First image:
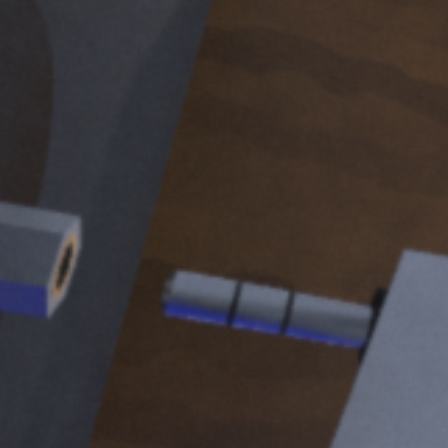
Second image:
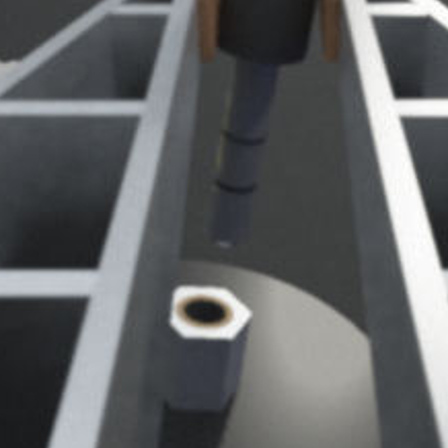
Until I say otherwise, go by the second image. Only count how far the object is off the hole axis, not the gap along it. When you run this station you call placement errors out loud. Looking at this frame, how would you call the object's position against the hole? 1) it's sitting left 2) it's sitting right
2
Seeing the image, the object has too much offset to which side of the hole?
The right
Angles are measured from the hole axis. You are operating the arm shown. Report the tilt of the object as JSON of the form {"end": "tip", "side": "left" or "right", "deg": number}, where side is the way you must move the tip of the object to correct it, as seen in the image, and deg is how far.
{"end": "tip", "side": "right", "deg": 1.7}
